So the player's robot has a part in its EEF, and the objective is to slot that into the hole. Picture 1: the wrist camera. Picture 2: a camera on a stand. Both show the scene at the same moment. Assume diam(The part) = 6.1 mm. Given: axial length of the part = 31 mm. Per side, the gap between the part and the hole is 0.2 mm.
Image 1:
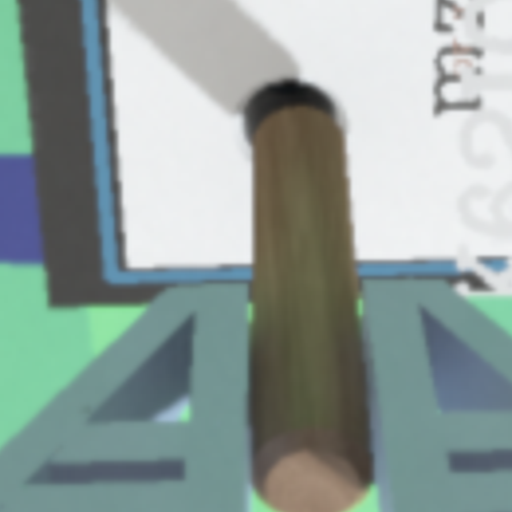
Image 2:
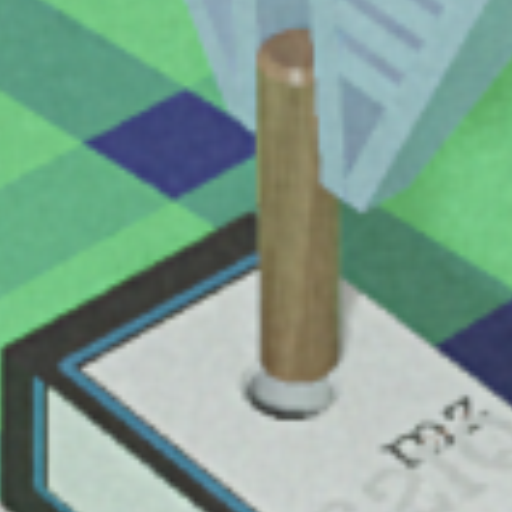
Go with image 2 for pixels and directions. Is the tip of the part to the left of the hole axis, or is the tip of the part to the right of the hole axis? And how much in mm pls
Right, 0.6 mm
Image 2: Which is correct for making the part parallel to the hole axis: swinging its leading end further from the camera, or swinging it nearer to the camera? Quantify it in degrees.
Nearer, 1.2°
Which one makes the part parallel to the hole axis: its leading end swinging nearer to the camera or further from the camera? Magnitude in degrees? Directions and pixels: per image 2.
Nearer, 1.2°
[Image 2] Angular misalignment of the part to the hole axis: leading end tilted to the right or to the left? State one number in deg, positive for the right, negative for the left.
+2.0
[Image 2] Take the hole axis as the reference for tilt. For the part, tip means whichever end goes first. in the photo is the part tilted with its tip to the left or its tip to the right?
right
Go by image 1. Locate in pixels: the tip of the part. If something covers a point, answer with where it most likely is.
[299, 141]
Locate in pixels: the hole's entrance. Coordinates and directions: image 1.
[290, 126]
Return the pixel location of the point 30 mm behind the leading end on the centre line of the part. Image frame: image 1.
[312, 467]
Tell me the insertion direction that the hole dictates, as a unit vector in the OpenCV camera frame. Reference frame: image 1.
[-0.02, -0.44, 0.90]
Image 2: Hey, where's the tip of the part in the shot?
[299, 363]
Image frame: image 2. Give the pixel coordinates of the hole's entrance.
[290, 385]
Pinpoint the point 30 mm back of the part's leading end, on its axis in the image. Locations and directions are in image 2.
[299, 62]
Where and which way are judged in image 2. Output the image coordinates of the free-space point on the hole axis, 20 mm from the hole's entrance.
[300, 187]
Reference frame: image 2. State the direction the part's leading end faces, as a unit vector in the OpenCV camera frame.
[-0.11, 0.74, 0.66]
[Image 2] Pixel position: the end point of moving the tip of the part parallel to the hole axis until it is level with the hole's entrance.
[298, 387]
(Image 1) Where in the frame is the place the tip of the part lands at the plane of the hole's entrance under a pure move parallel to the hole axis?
[298, 122]
